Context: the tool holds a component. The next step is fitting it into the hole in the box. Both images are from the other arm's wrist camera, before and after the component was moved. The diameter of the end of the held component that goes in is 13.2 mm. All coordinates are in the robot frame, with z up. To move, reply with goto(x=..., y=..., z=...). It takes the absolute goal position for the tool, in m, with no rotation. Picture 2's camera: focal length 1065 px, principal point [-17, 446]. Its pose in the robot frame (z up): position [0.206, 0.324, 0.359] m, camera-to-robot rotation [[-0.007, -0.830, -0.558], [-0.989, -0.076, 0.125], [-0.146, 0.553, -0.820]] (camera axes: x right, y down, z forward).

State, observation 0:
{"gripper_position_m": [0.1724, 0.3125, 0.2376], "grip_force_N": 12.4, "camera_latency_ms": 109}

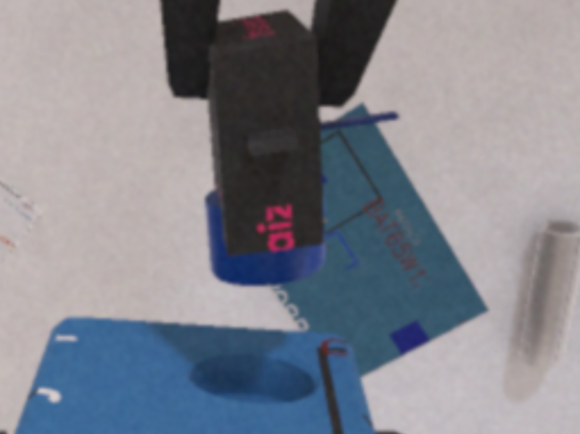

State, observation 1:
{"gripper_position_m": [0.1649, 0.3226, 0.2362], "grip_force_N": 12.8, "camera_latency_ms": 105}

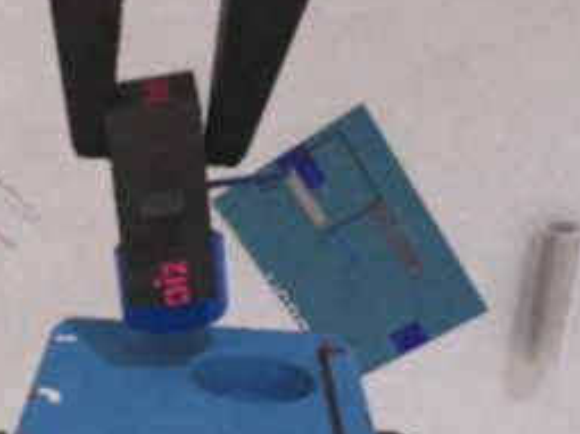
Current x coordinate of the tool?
0.1649
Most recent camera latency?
105 ms
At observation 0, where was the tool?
[0.1724, 0.3125, 0.2376]
